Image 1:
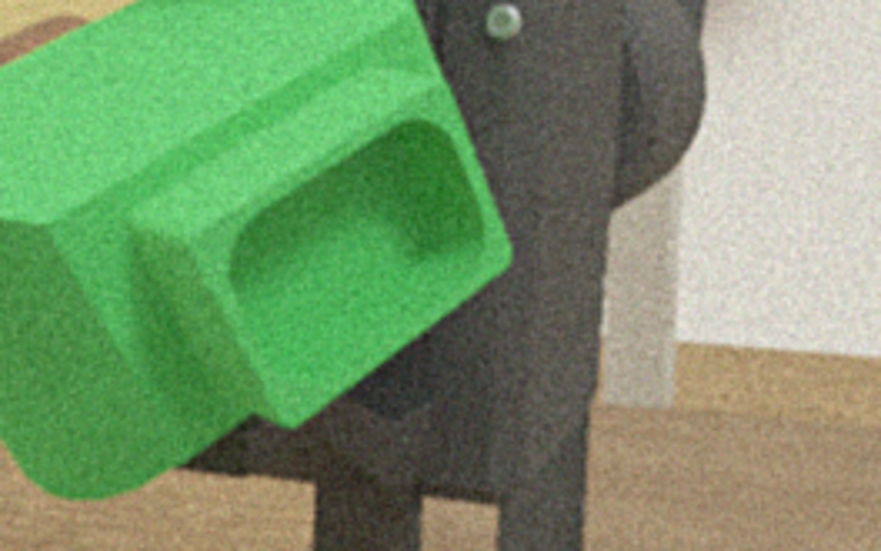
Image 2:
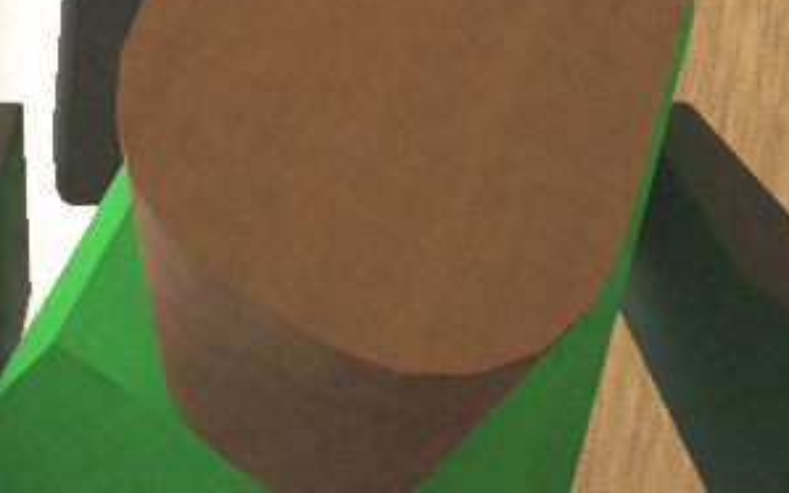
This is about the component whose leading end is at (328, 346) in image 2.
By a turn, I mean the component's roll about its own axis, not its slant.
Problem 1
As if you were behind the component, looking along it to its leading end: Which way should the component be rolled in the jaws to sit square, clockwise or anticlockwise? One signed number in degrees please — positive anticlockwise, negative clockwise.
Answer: 28
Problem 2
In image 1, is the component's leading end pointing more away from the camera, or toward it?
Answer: toward
